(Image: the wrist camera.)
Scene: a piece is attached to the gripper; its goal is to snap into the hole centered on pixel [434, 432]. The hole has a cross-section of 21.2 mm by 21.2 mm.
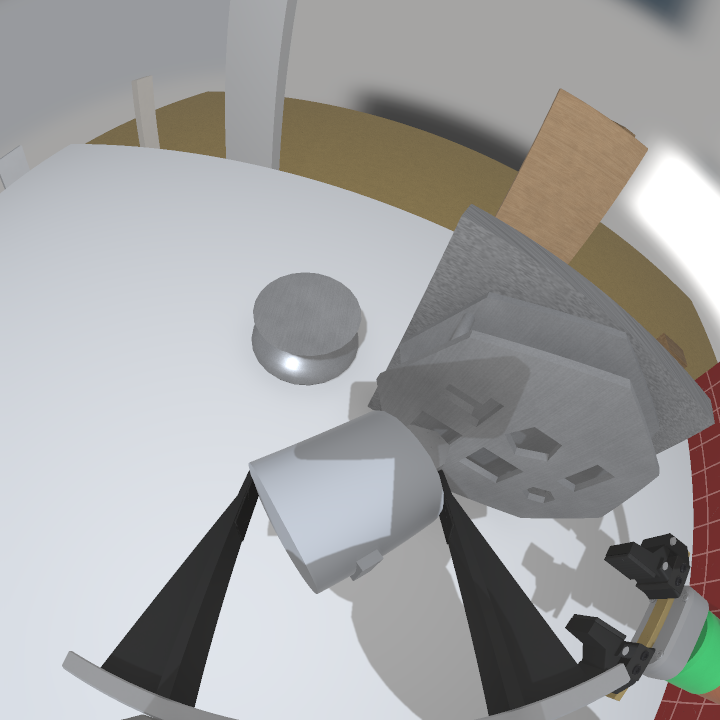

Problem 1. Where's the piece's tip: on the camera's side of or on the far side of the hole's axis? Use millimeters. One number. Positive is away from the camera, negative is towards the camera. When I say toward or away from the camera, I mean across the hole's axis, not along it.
-17.9
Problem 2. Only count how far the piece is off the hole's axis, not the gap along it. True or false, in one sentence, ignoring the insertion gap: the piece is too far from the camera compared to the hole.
False, it is not too far from the camera.
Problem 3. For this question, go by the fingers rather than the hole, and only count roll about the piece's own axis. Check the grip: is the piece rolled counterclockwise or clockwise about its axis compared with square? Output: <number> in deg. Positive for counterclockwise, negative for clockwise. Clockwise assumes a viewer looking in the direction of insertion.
-14
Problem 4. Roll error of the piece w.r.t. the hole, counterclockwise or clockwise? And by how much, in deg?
13 deg counterclockwise
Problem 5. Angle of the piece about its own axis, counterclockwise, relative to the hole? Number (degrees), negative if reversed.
13
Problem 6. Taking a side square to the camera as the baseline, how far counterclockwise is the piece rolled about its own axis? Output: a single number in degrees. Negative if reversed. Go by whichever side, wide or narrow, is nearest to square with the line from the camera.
17
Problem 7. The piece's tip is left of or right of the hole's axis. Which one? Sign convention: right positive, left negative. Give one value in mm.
4.7
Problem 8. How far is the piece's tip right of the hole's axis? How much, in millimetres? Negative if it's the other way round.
4.7
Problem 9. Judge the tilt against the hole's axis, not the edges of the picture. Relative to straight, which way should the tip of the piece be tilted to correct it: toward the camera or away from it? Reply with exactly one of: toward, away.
toward
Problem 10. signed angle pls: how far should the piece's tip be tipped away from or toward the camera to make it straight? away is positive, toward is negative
-14°
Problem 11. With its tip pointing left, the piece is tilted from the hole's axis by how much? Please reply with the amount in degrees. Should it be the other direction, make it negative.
-26
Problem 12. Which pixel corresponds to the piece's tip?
(440, 444)
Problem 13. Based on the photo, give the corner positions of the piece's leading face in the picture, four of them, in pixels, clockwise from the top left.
(436, 431), (450, 446), (443, 457), (430, 442)
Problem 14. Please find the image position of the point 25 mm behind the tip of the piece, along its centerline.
(392, 473)
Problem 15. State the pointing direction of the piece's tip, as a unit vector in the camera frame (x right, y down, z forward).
[0.82, -0.28, 0.49]
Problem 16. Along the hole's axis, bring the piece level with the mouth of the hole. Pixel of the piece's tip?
(452, 419)
